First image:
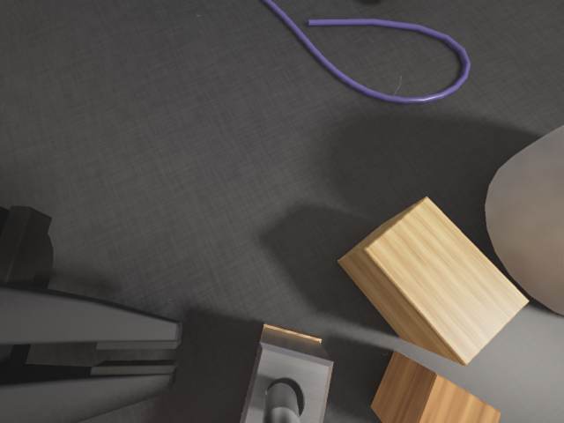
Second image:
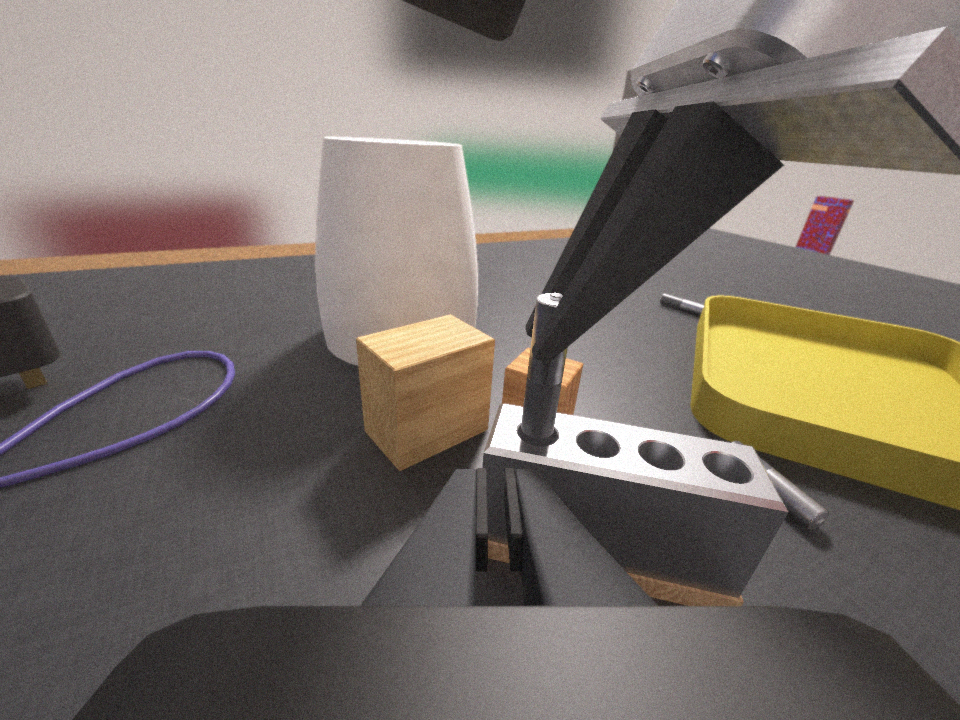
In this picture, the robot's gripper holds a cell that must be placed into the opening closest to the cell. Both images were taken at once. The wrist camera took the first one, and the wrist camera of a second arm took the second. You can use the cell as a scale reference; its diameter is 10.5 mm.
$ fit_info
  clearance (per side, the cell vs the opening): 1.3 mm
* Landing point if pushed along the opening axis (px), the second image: (536, 434)
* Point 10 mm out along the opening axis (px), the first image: (284, 413)
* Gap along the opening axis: 2.2 mm
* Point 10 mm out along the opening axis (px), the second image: (541, 406)
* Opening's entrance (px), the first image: (284, 400)
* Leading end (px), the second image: (537, 428)
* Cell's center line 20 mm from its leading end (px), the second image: (544, 375)
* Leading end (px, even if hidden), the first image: (281, 400)
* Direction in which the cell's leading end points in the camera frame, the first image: [0.00, 0.27, 0.96]
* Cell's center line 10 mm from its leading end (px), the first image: (281, 413)
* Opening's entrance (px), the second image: (537, 432)
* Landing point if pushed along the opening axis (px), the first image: (281, 397)
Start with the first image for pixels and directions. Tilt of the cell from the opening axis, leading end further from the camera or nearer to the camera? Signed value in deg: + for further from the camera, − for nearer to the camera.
0
